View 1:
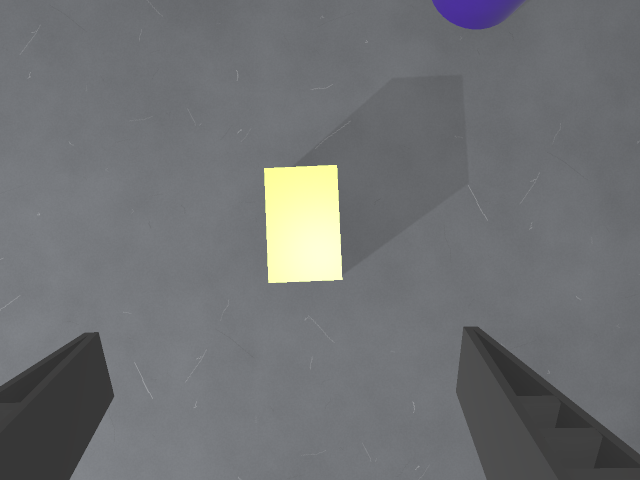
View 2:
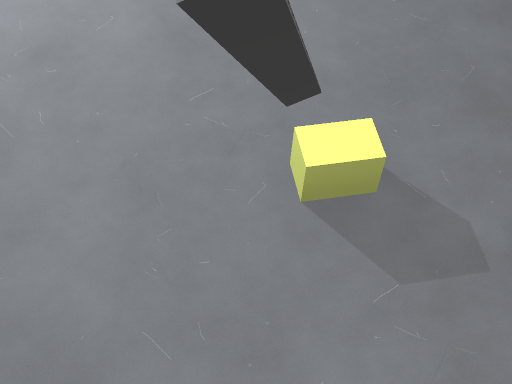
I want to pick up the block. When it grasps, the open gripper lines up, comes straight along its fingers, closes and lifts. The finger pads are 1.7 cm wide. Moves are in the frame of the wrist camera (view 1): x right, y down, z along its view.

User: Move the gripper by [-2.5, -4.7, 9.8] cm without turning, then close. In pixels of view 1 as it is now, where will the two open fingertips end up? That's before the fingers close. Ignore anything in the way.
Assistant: [157, 193] and [331, 189]

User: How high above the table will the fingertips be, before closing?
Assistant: 1.9 cm

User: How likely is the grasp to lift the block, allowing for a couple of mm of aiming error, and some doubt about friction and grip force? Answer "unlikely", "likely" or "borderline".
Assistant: unlikely
